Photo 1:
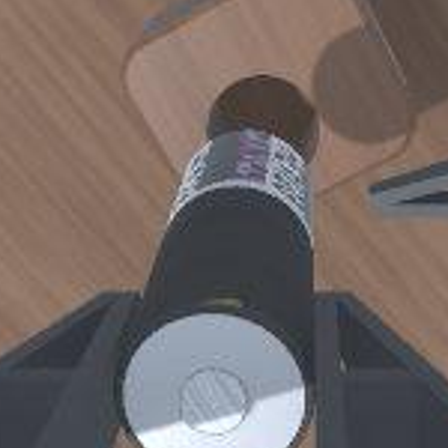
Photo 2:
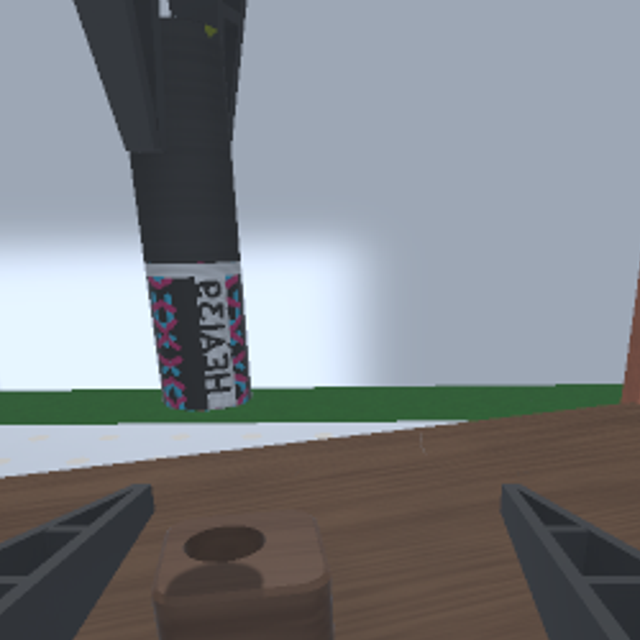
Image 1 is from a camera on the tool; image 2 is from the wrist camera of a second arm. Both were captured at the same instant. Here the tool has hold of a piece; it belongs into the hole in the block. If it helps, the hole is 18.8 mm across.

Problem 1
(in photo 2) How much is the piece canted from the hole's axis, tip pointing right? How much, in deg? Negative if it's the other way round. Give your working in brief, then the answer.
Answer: Tip at (208, 400)
50 mm back along its center line: (178, 130)
If it were straight, that would be at (177, 130)
The difference has a component of 1.7 px right
At about 5.69 px/mm, that's 1.7 / 5.69 = 0.3 mm
Its tail end leans asin(0.3 / 50) = 0° that way
Answer: 0
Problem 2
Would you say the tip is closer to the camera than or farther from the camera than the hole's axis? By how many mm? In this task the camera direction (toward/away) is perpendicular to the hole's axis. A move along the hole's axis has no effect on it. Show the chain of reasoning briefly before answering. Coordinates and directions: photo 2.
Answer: Photo 2: tip at (208, 400), hole at (224, 543)
Photo 1: tip at (248, 193), hole at (263, 131)
Let g be the gap along the axis, d the offset away from photo 2's camera, and s the offset to the right in photo 2
s ≈ 0.0 mm
In photo 2 it looks 30.4 mm out along the axis: 0.9 g + 0.43 d = 30.4
In photo 1 it looks -0.9 mm across the axis (right is positive): -0.76 d - 0.65 s = -0.9
Solving: g = 33.2 mm, d = 1.2 mm
Answer: farther, 1.2 mm
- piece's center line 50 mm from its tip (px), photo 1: (225, 333)
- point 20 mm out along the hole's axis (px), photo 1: (258, 164)
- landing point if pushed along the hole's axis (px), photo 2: (224, 540)
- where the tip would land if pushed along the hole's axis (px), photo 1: (257, 135)
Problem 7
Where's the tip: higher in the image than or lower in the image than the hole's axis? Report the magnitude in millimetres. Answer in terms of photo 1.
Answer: lower, 0.6 mm
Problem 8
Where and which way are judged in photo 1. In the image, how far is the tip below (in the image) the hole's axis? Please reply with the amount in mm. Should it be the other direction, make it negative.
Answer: 0.6
